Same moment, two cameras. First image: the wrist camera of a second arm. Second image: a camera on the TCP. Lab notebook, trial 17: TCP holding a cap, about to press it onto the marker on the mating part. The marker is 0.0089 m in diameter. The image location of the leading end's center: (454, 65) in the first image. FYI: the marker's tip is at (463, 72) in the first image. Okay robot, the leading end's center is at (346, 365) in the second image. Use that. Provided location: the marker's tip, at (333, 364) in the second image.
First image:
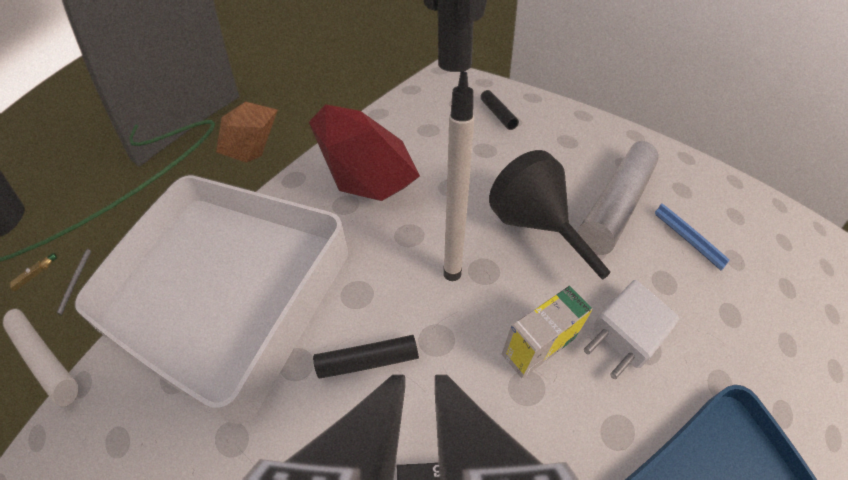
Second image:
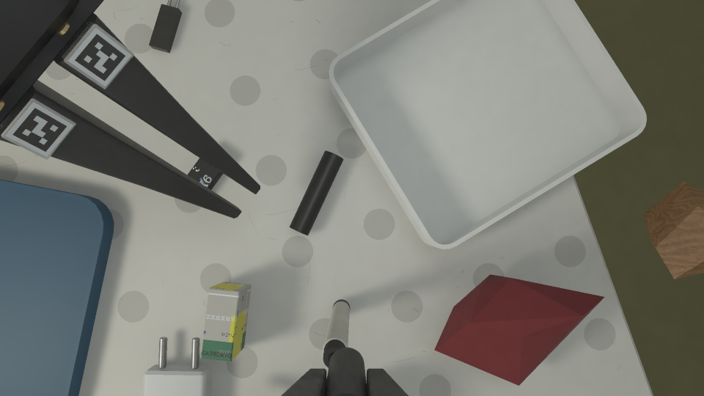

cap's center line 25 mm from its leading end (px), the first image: (455, 2)
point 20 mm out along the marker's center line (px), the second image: (330, 381)
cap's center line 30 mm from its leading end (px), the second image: (346, 392)
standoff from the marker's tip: 1.2 mm
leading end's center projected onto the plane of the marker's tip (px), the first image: (454, 68)

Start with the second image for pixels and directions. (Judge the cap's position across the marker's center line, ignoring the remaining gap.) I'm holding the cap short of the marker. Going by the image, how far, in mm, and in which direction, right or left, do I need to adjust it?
4.9 mm, left

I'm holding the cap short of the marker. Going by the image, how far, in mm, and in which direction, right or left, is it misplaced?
4.9 mm, right
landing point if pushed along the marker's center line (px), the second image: (346, 364)
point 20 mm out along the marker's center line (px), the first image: (465, 22)
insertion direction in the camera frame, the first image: [0.01, 0.66, 0.75]
